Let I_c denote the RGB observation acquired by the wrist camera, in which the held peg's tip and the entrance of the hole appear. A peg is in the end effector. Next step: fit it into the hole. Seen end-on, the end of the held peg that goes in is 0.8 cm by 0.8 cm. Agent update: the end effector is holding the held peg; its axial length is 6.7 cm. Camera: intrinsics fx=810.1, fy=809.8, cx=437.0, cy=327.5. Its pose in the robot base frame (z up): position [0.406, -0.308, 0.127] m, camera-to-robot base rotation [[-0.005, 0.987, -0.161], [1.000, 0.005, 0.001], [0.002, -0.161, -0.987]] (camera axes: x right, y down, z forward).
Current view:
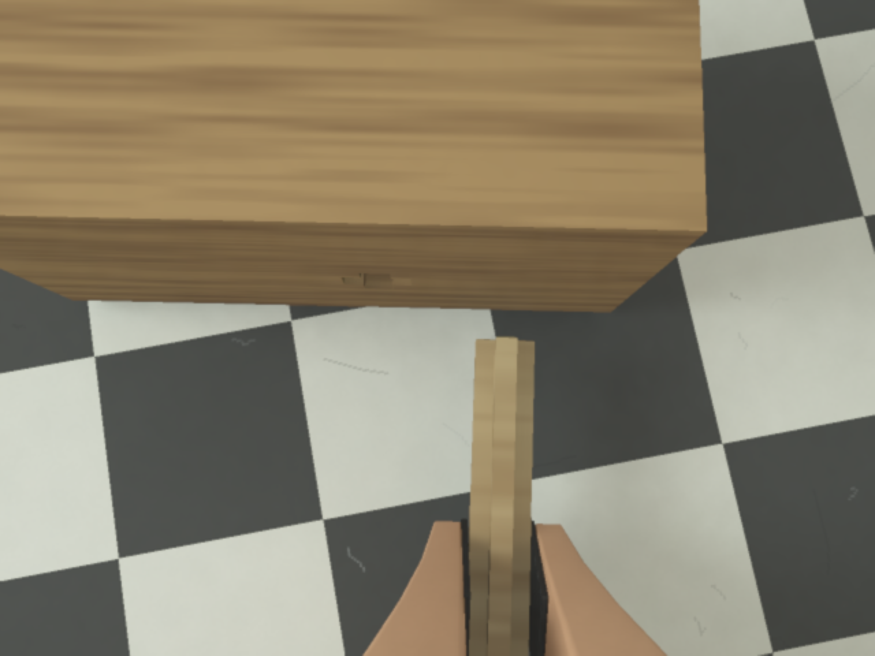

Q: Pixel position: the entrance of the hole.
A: (377, 281)

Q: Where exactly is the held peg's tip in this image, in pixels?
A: (504, 341)

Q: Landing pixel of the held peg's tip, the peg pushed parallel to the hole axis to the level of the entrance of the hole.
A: (505, 292)

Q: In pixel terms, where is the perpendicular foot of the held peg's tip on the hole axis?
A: (375, 332)

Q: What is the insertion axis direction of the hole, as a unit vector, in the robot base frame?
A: [-1.00, 0.02, 0.00]

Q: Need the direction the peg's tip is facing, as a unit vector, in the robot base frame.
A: [-1.00, 0.03, -0.01]

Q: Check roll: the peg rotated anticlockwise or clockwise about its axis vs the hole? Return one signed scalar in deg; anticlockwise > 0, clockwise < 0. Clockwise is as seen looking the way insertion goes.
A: 0

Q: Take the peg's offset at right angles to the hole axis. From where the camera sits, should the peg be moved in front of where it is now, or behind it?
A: in front

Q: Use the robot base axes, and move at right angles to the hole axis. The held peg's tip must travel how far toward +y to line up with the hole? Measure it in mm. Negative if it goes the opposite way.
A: -17.5

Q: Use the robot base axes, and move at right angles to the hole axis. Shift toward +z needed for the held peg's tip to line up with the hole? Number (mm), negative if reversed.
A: 5.1

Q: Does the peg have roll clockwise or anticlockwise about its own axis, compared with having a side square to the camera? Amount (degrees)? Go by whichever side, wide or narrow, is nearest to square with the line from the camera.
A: Clockwise, 4 degrees

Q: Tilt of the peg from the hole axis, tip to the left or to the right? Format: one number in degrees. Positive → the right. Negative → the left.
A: 1

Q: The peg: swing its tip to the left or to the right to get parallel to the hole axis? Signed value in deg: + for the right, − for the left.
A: -1
